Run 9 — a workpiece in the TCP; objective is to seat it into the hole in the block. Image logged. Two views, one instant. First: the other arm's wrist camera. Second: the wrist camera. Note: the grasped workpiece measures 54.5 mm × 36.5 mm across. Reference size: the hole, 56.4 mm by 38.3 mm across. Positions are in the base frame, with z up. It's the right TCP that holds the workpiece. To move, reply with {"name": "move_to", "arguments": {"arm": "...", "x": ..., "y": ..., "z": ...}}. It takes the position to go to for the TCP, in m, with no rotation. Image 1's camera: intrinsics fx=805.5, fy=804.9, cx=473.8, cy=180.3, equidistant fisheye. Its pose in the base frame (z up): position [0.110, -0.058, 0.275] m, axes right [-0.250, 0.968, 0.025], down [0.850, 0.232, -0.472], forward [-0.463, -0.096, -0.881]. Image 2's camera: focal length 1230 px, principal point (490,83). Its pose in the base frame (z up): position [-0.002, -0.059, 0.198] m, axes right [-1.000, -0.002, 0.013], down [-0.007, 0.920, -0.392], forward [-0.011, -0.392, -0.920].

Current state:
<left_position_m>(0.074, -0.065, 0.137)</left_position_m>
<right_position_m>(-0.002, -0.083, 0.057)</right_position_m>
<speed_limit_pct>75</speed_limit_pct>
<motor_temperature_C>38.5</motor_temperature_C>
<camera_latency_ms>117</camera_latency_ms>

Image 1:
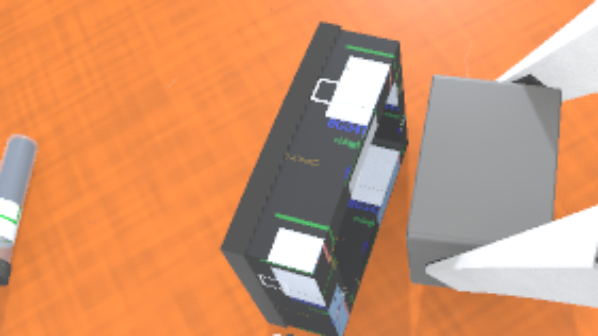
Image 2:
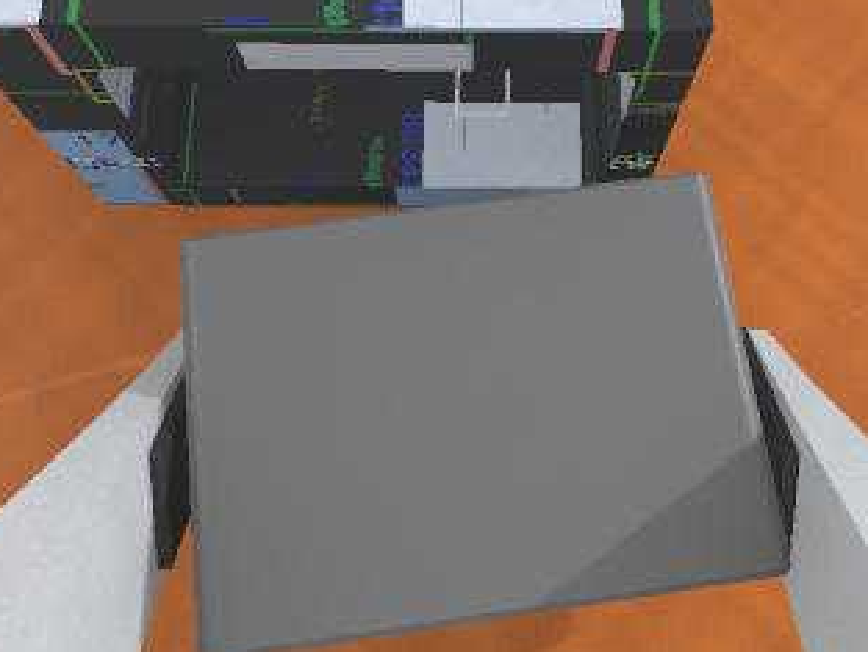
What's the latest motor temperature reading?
38.5 C

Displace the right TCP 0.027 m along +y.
{"name": "move_to", "arguments": {"arm": "right", "x": -0.002, "y": -0.056, "z": 0.057}}
